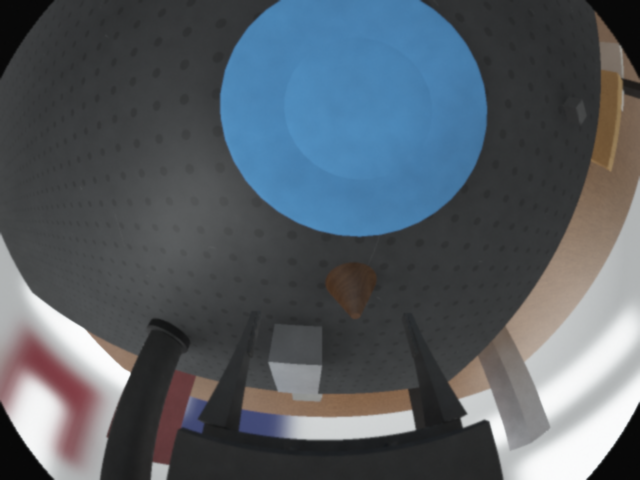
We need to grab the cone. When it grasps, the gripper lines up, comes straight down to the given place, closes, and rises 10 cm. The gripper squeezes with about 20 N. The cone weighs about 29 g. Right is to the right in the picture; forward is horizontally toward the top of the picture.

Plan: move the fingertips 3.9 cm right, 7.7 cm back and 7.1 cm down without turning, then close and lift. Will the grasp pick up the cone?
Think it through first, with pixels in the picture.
Open fingertips: [325, 307] and [402, 306]
Their height above the table: 2.8 cm
Way in: clear.
The fingers overlap it by 1.5 cm from their tips.
They meet a corner or a slope.
That's too steep for friction to hold.
Answer: No
